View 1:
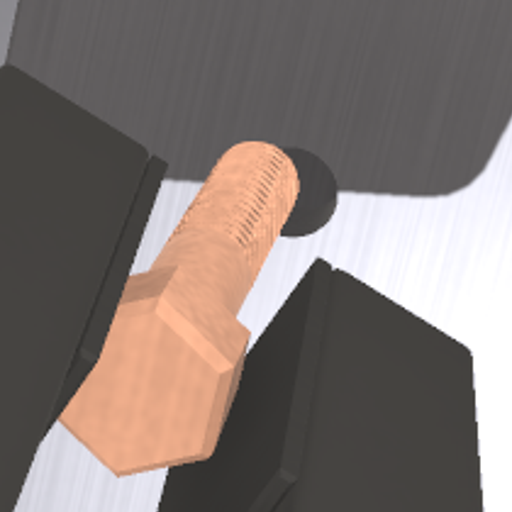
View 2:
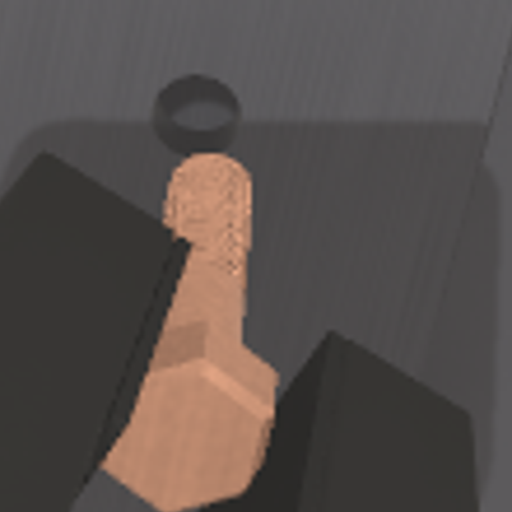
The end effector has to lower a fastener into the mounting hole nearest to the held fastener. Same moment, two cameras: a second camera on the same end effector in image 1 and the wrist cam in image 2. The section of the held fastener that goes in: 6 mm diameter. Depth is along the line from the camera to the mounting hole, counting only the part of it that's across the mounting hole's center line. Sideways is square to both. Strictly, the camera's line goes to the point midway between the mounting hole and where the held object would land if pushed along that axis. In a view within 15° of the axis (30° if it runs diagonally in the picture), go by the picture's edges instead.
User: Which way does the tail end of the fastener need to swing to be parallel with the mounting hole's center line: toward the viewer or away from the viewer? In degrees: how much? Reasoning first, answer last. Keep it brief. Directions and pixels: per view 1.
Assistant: If it were straight, the fastener would be seen about 24° from end-on
It's seen about 23° from end-on
Its tail end leans 24 - 23 = 1° toward the viewer, so its tip points away from the viewer
Answer: away, 1°
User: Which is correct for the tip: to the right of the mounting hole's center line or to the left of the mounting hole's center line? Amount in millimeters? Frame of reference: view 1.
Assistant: left, 2.4 mm
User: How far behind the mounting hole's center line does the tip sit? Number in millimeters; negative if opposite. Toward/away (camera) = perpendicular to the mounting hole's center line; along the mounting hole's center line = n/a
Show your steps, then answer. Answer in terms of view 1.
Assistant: View 1: tip at x=256, y=181, mounting hole at x=290, y=192
View 2: tip at x=210, y=188, mounting hole at x=196, y=116
Let g be the gap along the axis, d the offset away from view 1's camera, and s the offset to the right in view 1
s ≈ -2.4 mm
In view 1 it looks 0.2 mm out along the axis: 0.41 g + 0.91 d + 0.02 s = 0.2
In view 2 it looks 4.9 mm out along the axis: 0.4 g - 0.89 d - 0.21 s = 4.9
Solving: g = 5.8 mm, d = -2.3 mm
Answer: -2.3
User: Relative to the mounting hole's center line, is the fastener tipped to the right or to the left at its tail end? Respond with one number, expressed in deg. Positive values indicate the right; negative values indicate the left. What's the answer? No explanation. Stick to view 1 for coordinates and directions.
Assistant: -1
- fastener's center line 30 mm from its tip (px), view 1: x=144, y=376
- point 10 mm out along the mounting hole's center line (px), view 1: x=264, y=250
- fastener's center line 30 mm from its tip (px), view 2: x=186, y=425
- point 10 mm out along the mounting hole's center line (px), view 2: x=186, y=174
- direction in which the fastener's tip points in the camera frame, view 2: [-0.05, -0.34, 0.94]
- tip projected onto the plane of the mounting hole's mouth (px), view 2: x=215, y=154
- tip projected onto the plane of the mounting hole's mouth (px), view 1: x=272, y=150
